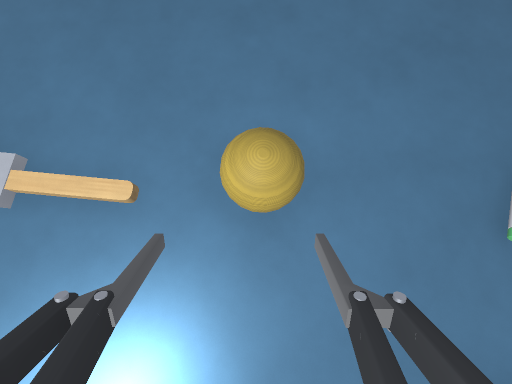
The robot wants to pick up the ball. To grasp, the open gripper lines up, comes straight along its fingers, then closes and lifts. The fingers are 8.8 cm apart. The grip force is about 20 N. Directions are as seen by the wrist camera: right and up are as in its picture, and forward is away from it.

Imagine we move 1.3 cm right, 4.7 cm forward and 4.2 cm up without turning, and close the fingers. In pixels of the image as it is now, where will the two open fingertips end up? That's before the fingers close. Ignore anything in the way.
(202, 174) and (317, 174)

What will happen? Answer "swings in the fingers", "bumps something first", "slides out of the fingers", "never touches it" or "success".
success

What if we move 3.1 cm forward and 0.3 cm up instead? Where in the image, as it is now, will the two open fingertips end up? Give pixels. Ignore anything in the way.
(179, 227) and (304, 228)

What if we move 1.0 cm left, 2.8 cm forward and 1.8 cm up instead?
(164, 207) and (291, 207)
